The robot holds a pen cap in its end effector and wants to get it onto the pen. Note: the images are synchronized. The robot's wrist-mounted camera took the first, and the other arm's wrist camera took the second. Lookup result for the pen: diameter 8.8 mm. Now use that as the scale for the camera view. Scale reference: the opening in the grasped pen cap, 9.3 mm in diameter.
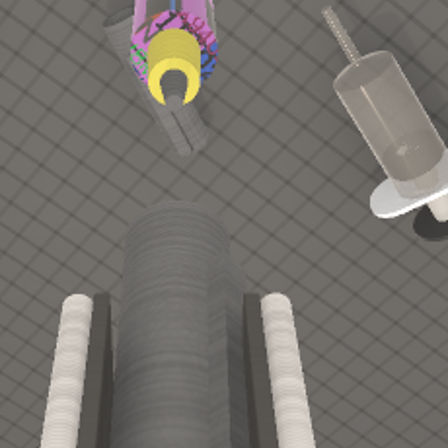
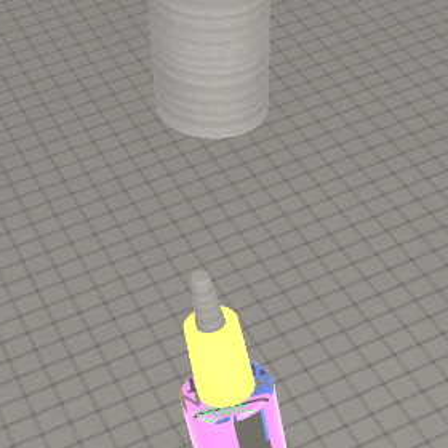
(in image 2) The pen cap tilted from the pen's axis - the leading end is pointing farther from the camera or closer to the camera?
Farther

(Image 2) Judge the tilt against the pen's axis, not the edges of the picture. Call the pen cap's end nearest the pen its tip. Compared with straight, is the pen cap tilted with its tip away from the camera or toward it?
It's tilted with its tip away from the camera.

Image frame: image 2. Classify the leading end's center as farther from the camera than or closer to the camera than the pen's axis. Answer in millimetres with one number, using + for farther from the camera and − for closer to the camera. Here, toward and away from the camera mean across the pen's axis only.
-4

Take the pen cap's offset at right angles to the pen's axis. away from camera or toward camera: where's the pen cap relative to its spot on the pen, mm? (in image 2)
toward camera, 4 mm

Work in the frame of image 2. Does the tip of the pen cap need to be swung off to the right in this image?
Yes.

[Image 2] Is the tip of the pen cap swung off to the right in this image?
No.

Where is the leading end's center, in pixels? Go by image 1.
[177, 239]

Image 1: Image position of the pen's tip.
[174, 103]

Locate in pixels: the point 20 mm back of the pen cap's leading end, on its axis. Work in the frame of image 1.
[175, 356]

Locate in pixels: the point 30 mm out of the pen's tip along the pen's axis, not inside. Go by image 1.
[174, 198]

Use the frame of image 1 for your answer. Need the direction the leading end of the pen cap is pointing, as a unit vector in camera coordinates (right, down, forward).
[0.02, -0.62, 0.78]

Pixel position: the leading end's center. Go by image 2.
[212, 106]

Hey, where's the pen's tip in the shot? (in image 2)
[199, 276]

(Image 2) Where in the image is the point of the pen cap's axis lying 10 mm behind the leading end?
[210, 29]

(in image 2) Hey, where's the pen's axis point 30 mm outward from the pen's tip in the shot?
[150, 73]

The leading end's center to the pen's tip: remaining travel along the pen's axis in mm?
27 mm

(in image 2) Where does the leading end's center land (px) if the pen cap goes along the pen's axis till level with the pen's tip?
[248, 284]

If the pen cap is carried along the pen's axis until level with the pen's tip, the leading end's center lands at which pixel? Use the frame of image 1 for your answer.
[176, 150]

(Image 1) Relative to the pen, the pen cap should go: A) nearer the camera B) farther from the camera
A

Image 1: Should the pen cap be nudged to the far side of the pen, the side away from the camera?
No

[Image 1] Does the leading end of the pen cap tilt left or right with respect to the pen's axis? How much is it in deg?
1° right
